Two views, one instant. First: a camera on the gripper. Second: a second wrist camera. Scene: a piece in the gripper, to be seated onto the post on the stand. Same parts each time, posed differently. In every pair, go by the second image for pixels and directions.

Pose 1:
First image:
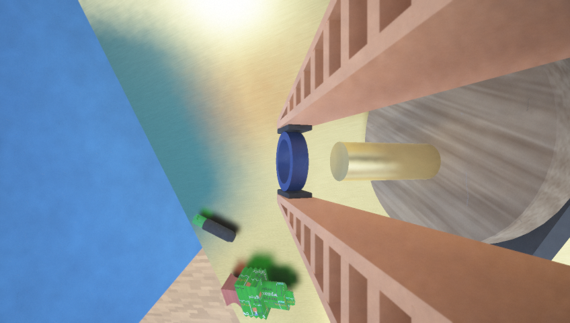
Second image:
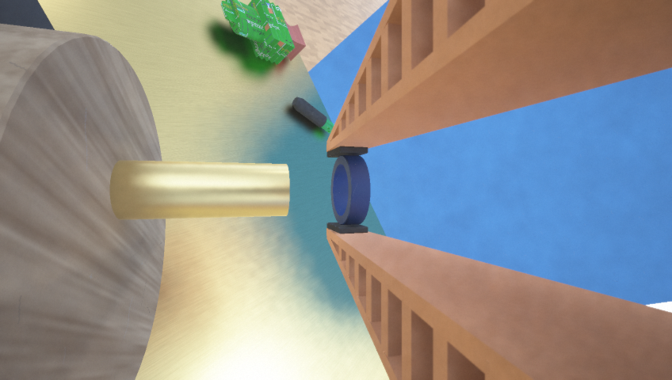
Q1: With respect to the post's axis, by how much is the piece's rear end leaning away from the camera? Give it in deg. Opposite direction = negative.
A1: 0
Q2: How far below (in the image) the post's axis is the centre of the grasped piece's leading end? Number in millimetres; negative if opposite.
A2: 0.0

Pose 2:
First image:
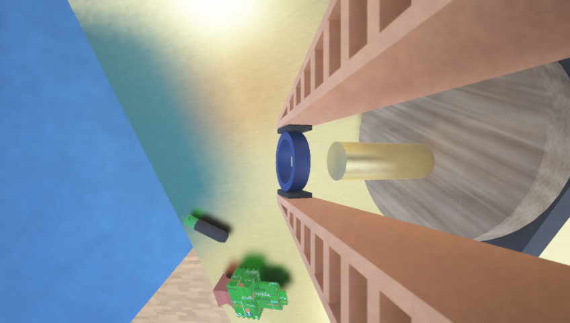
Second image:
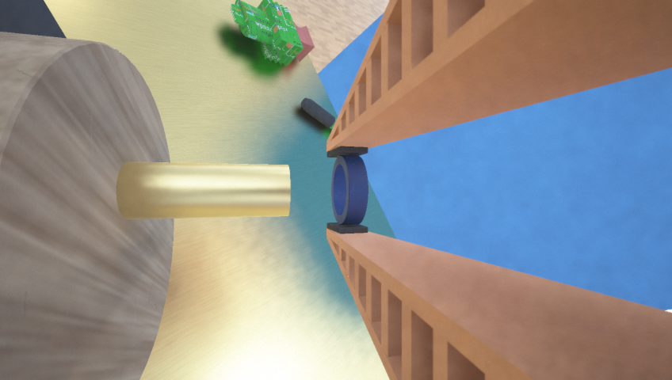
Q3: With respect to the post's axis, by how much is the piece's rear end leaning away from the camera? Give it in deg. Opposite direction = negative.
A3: 0
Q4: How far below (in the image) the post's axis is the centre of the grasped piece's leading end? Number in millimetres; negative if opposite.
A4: -0.2

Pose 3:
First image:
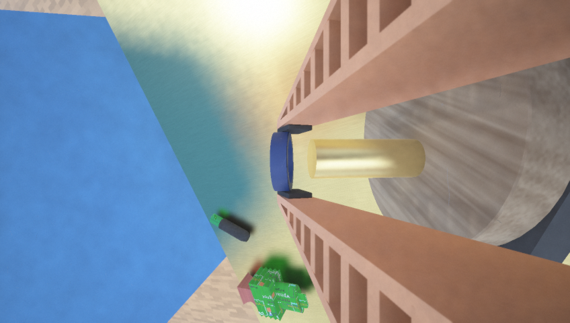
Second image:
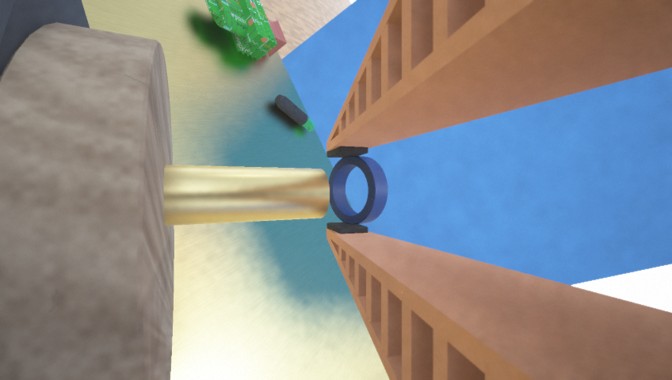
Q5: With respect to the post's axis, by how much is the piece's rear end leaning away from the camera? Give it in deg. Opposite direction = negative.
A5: 15
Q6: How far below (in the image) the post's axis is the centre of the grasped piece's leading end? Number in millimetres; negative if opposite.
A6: -1.2

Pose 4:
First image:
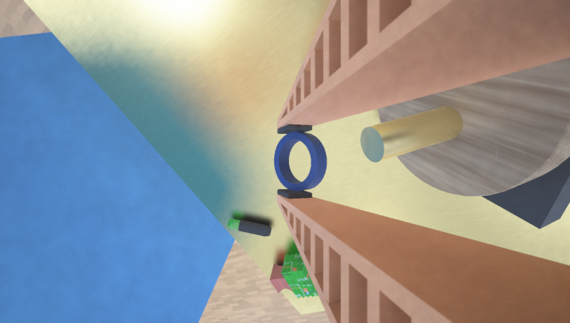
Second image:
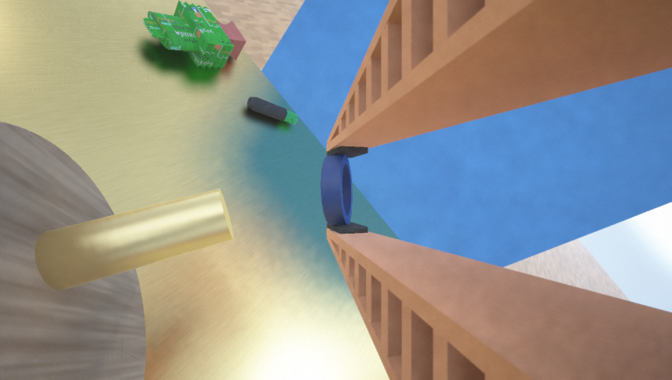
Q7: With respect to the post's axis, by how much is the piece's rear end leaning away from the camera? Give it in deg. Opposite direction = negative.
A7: -28
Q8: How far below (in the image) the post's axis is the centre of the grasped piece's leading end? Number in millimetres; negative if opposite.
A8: 1.7
